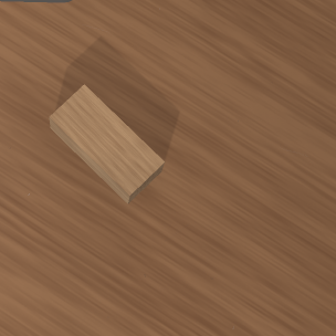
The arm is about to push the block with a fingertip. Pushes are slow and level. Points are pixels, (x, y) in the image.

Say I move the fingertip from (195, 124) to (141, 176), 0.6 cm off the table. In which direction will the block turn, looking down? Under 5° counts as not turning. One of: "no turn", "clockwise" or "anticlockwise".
clockwise
